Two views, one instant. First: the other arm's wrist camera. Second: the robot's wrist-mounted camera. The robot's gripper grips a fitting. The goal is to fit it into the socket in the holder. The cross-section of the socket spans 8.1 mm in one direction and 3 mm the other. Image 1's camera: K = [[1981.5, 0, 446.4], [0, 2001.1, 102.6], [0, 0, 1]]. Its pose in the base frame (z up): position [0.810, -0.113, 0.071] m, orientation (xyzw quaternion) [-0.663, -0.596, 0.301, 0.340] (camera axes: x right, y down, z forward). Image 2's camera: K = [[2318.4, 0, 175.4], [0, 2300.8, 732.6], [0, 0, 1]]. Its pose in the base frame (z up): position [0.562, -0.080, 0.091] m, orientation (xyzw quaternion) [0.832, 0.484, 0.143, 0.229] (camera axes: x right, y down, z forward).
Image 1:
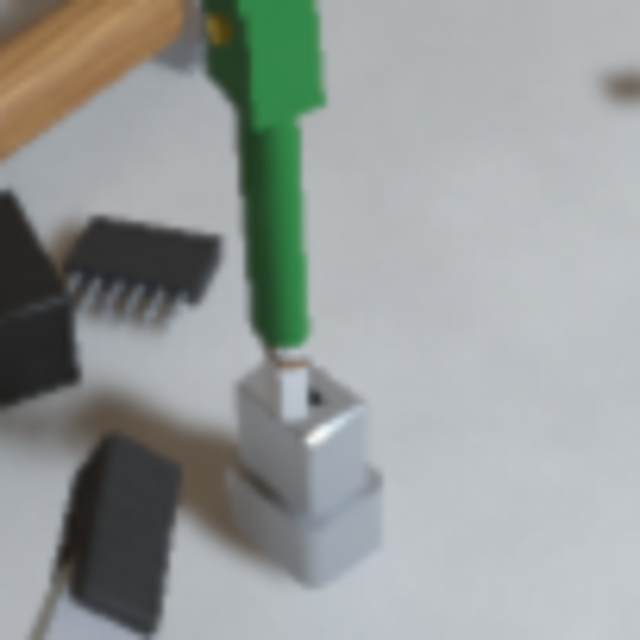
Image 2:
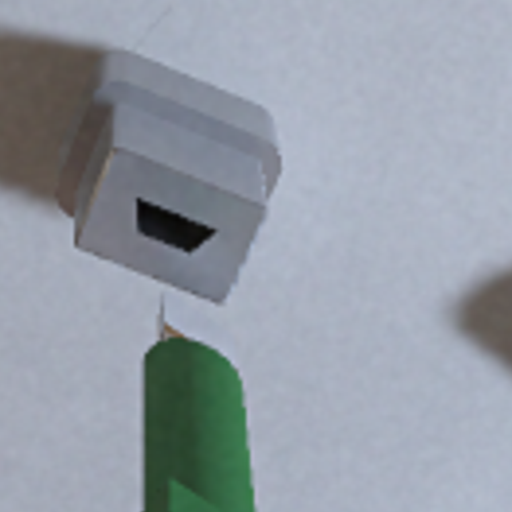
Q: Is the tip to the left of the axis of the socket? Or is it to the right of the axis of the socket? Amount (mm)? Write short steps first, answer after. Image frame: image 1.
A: Tip at (284, 404), socket at (299, 391)
Gap along the axis ≈ 4.7 mm
Pushed straight in, it lands at (285, 431)
Its miss has a component of 16.0 px to the left
Scale that way ≈ 7.84 px/mm
Offset = 16.0 / 7.84 = 2.0 mm
So: left, 2.0 mm
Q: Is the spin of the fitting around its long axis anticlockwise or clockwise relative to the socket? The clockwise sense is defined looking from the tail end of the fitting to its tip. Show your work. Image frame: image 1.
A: Across its tip, its midline runs from (274, 409) to (294, 400)
Matched to the socket, that would run from (275, 410) to (292, 399)
So it's rolled about 13° clockwise
So: clockwise
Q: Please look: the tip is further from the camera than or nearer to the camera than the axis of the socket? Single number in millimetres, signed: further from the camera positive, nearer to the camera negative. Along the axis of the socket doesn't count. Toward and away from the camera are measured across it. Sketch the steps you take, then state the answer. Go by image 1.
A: Image 1: tip at (284, 404), socket at (299, 391)
Image 2: tip at (190, 322), socket at (170, 228)
Let g be the gap along the axis, d the offset away from image 1's camera, and s the offset to the right in image 1
s ≈ -2.0 mm
In image 1 it looks -1.6 mm out along the axis: 0.72 g + 0.7 d = -1.6
In image 2 it looks 8.4 mm out along the axis: 0.32 g - 0.85 d - 0.42 s = 8.4
Solving: g = 4.7 mm, d = -7.1 mm
So: -7.1
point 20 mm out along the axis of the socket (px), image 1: (293, 272)
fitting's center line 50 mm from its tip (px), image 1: (263, 75)
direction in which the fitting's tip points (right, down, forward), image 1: [0.00, 0.81, 0.59]
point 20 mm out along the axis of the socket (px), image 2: (174, 308)
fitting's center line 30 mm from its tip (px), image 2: (197, 462)
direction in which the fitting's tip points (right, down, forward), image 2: [-0.01, -0.52, 0.85]
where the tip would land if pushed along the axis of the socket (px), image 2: (188, 304)
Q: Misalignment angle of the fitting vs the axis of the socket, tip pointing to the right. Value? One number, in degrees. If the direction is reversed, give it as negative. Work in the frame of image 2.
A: 0
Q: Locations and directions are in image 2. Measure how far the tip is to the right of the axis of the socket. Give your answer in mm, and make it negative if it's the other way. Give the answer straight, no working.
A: 1.2
